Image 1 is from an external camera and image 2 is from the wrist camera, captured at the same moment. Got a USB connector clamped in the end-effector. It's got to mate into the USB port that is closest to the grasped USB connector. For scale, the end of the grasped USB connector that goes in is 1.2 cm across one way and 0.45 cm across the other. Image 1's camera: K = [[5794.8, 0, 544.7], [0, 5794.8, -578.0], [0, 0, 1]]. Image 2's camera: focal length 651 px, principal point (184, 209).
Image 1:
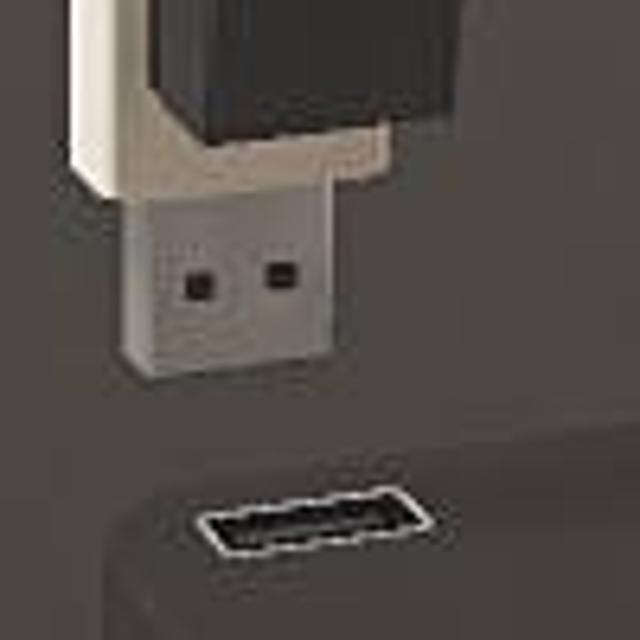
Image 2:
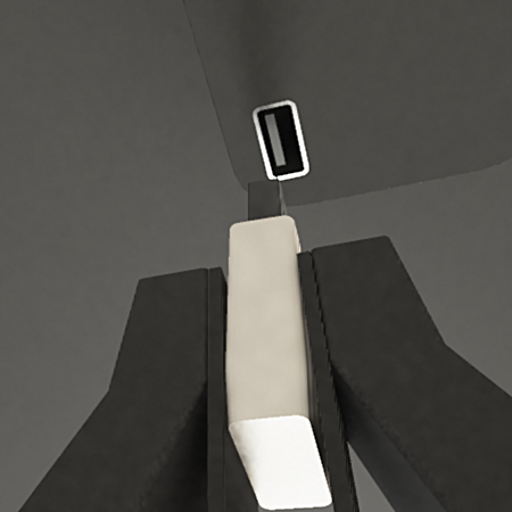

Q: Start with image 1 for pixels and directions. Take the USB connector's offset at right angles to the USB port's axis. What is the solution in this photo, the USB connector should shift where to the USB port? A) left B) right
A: B
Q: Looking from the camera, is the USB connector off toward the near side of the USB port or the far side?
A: Far side
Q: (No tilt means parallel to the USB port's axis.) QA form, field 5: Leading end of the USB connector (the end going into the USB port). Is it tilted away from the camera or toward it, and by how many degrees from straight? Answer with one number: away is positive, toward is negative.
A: -2.1°
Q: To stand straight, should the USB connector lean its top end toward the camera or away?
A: toward
